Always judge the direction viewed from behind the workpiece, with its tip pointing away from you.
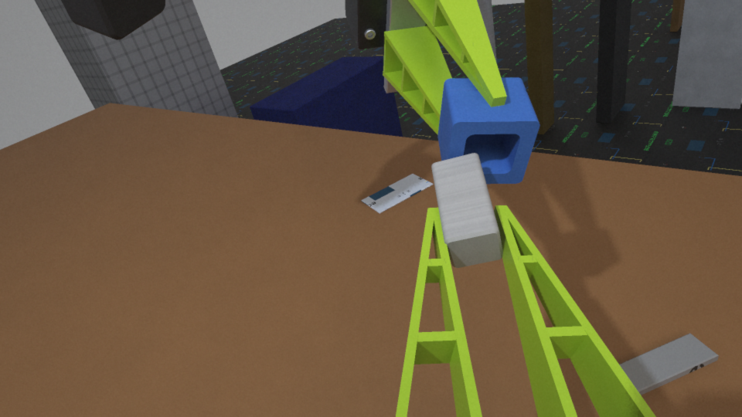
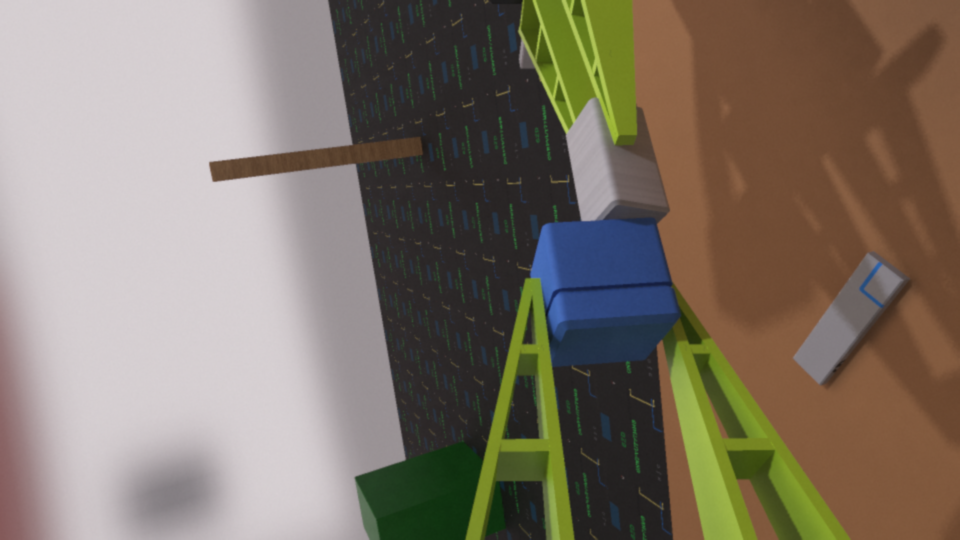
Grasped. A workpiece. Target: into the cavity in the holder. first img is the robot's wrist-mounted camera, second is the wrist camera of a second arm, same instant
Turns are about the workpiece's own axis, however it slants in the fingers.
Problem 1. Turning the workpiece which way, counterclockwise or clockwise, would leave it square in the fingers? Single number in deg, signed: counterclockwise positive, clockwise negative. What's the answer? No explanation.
-17
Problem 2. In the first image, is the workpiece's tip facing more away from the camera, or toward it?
away
